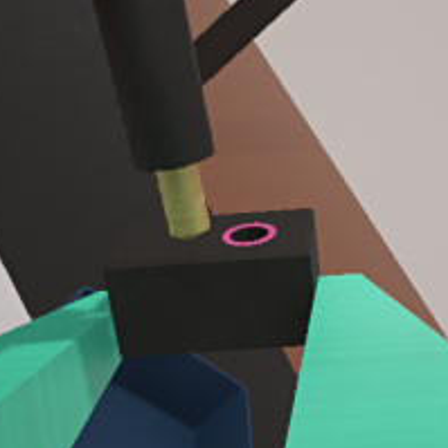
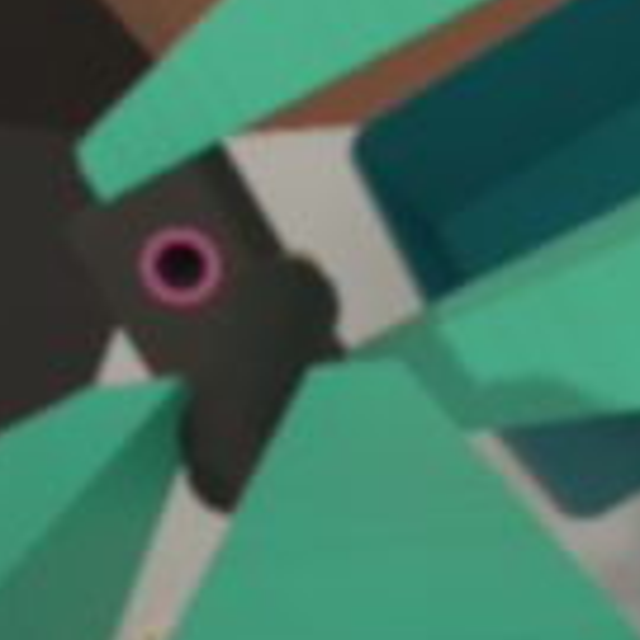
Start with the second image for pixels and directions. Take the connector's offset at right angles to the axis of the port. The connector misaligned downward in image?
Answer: No
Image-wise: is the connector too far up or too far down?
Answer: Too far up
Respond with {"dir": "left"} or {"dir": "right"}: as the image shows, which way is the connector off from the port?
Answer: {"dir": "right"}
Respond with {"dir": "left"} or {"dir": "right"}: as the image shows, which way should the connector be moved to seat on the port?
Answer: {"dir": "left"}
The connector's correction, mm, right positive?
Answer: -13.8 mm
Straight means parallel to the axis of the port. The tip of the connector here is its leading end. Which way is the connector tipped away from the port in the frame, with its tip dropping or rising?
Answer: rising
